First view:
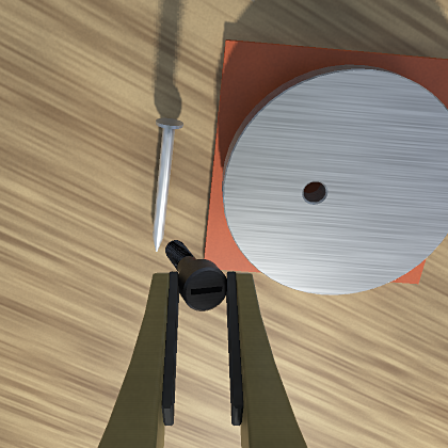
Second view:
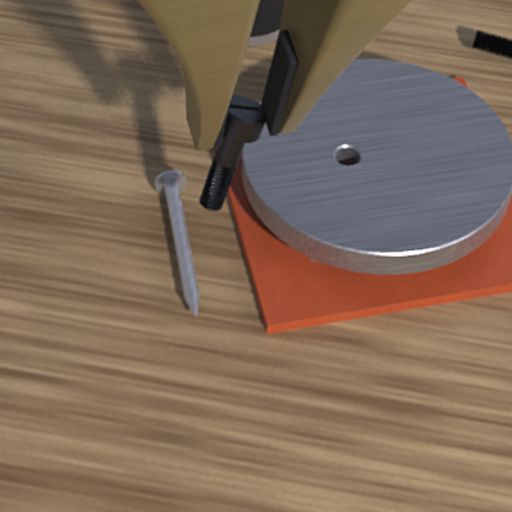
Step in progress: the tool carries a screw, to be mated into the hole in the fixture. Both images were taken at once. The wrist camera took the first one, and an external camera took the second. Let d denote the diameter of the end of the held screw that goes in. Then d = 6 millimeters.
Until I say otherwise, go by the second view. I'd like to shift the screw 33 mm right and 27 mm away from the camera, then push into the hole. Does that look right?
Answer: Not yet. Tilt the screw's back end 15° left and 14° towards the camera, pivoting on its tip. Then make that move, and push it straight in.
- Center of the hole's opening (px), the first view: (314, 192)
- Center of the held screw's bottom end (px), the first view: (174, 249)
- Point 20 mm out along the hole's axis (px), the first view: (330, 222)
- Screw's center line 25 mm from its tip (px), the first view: (202, 285)
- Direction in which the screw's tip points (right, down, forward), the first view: [-0.32, -0.26, 0.91]
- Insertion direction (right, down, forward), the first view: [0.00, -0.40, 0.92]
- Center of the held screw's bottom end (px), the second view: (210, 204)
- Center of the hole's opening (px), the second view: (347, 155)
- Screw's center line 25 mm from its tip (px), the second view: (240, 118)
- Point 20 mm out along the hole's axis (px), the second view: (353, 98)
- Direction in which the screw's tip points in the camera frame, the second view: [-0.31, 0.81, 0.49]
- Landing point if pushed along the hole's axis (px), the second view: (210, 228)
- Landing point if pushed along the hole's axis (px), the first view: (176, 235)
